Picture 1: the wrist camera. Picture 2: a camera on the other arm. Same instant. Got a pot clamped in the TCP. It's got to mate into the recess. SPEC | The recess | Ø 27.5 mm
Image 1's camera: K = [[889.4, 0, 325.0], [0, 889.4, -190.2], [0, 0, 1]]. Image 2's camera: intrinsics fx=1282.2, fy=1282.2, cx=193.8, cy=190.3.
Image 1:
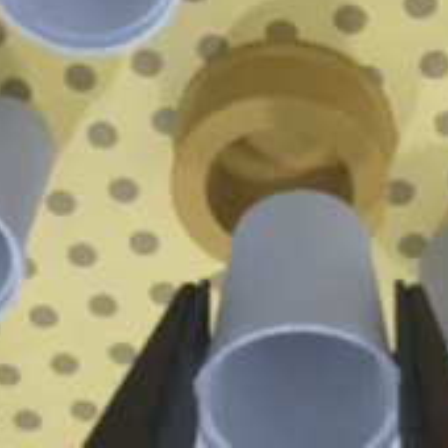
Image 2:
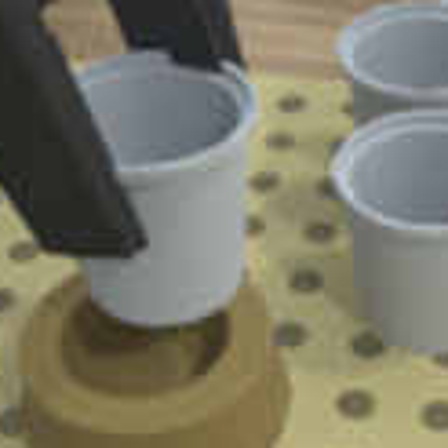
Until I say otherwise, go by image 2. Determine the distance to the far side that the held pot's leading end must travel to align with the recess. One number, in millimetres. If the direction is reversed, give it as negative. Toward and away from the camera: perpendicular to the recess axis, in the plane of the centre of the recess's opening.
-1.8
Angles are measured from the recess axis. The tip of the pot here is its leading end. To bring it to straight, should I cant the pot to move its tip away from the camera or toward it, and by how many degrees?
Tip away from the camera, 2.0°
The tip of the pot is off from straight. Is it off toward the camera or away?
toward
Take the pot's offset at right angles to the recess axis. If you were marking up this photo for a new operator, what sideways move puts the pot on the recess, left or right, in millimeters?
Left, 5.0 mm
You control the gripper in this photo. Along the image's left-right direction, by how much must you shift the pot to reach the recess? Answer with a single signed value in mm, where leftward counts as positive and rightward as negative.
+5.0 mm
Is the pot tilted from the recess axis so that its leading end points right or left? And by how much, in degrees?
1.3 deg left
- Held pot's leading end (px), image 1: (300, 247)
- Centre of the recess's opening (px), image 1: (279, 191)
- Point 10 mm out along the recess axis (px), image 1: (275, 232)
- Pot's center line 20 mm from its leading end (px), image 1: (300, 348)
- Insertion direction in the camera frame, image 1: [0.02, -0.29, 0.96]
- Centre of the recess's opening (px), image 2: (143, 333)
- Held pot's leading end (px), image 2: (166, 272)
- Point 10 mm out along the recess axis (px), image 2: (135, 287)
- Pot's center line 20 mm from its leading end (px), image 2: (153, 167)
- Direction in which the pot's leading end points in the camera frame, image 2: [0.08, 0.80, 0.59]
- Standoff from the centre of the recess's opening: 10.3 mm
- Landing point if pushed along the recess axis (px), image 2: (173, 320)
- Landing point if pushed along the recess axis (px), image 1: (303, 205)
